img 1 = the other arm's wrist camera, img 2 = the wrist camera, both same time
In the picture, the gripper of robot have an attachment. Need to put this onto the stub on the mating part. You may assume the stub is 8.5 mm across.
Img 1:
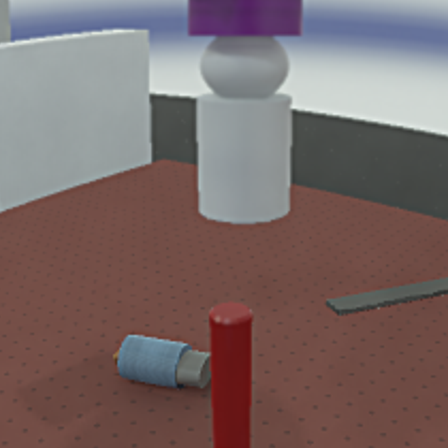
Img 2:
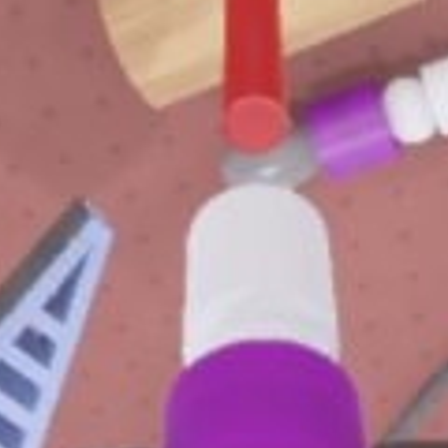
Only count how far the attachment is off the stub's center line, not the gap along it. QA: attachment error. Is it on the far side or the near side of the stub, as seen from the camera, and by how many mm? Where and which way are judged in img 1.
Near side, 3 mm
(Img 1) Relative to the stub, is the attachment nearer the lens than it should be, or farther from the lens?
Nearer
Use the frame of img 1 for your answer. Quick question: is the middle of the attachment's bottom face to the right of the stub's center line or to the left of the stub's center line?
right
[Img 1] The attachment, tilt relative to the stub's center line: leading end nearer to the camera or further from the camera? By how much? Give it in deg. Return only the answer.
1° nearer
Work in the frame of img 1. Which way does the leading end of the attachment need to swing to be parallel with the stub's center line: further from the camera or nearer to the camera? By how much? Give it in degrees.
1° further
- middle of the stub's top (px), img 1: [230, 310]
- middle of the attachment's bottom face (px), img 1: [244, 210]
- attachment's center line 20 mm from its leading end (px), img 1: [244, 100]
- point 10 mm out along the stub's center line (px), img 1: [230, 263]
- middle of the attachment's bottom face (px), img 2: [258, 244]
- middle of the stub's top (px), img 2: [255, 128]
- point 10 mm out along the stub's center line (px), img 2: [256, 167]
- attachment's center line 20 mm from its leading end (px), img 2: [261, 346]
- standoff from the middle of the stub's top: 22 mm
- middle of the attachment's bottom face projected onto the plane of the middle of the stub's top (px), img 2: [255, 152]
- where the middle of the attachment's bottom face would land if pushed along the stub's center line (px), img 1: [243, 316]
